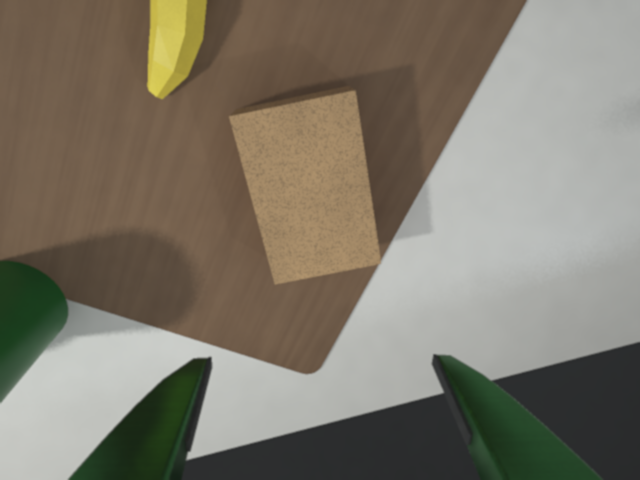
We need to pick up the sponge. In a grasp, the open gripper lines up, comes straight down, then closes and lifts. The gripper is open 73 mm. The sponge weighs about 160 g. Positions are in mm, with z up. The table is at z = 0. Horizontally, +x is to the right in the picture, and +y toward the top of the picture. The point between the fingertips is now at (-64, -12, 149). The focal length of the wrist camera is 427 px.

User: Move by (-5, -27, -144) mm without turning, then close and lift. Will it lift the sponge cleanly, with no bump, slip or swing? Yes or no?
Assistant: No
